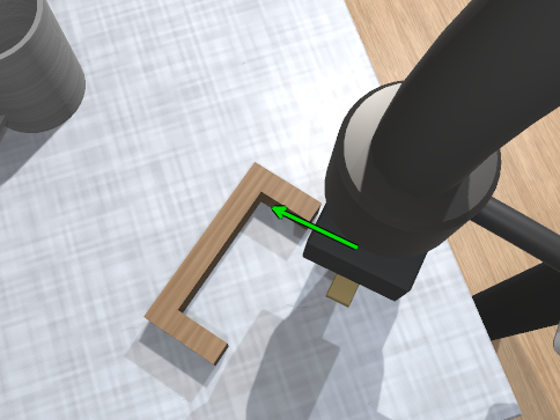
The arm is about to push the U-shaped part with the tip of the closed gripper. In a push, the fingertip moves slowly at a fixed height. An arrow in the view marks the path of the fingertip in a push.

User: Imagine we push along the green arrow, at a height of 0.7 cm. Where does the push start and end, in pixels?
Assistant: From (356, 247) to (274, 208)

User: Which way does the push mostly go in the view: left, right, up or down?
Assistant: left

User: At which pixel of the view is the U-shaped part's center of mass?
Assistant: (224, 254)

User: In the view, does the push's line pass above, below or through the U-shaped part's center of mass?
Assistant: Above it

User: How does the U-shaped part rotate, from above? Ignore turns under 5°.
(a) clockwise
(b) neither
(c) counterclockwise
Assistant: c
